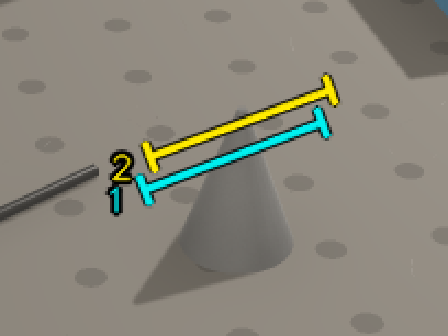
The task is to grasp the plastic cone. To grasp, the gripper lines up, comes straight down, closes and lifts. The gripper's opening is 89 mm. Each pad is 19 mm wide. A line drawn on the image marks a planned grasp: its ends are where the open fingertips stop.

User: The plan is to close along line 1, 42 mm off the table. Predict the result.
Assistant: It's held firmly, and lifts cleanly.
